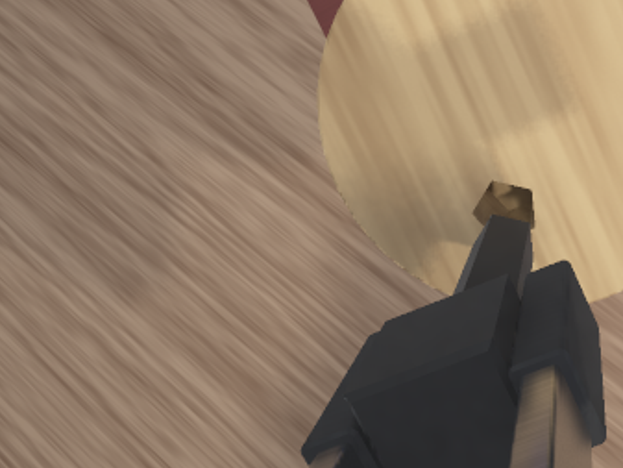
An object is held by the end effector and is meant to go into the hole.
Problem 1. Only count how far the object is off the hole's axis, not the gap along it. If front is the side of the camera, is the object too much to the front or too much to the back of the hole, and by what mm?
Too much to the back, 3.2 mm.
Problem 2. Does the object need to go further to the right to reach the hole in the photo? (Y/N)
N
